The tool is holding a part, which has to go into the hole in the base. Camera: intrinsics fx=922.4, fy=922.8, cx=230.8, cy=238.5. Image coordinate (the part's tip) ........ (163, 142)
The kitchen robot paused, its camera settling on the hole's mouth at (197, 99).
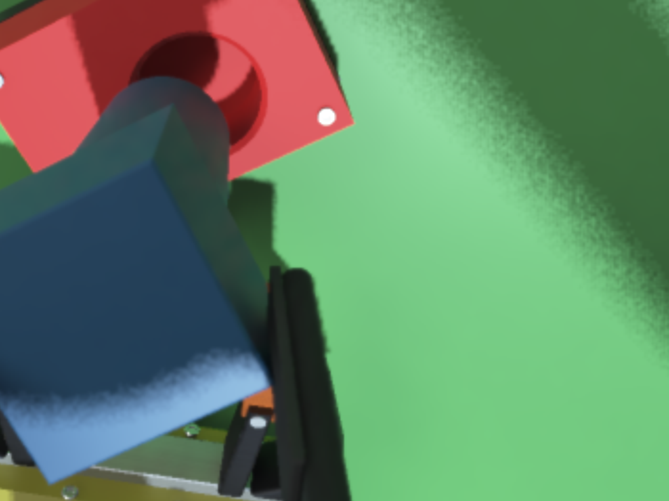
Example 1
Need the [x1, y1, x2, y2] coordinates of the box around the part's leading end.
[98, 76, 229, 205]

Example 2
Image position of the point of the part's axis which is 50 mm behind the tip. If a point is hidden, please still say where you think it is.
(143, 200)

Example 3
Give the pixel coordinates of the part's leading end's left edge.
(98, 138)

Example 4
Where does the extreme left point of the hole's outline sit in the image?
(133, 95)

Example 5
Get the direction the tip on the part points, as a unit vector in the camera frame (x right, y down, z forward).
[0.01, -0.32, 0.95]

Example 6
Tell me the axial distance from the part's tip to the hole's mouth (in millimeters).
12.8 mm

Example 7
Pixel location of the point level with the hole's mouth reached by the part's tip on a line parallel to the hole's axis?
(165, 121)

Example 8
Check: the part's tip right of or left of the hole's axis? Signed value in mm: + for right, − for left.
-7.6

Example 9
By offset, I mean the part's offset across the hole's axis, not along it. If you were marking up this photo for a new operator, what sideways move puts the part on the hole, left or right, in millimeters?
Right, 7.6 mm

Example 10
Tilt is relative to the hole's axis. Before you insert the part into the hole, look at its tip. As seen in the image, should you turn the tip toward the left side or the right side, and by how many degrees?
The left side, 3 degrees

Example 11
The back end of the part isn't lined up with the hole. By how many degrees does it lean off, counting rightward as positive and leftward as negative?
-3°

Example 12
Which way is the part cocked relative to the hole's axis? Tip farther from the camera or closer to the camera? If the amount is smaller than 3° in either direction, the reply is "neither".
farther

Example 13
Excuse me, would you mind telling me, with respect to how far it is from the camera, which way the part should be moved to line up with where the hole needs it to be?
Nearer the camera
